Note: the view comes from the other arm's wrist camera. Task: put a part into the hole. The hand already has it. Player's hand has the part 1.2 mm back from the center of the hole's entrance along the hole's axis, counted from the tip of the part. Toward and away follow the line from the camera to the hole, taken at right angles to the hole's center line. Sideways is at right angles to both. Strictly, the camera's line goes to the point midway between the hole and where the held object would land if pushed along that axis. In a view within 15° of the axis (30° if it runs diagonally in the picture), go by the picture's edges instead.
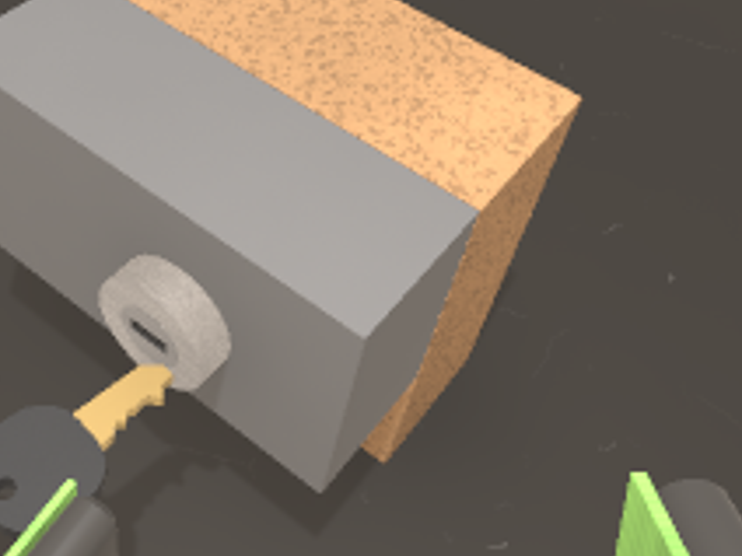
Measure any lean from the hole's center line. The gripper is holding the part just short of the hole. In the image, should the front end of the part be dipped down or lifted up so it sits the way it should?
up
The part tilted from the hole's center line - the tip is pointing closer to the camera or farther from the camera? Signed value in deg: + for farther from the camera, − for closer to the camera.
-3
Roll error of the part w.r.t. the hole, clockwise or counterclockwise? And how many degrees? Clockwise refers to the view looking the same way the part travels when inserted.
Hard to tell from this view: somewhere between 28 degrees clockwise and 9 degrees counterclockwise. I'd look again from closer, or from another side.
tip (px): [168, 373]
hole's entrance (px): [149, 336]
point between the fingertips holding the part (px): [23, 475]
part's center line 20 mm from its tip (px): [78, 440]
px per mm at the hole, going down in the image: 5.6
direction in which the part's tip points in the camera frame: [0.71, -0.47, 0.52]
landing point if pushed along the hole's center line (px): [172, 369]
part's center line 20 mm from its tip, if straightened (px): [88, 450]
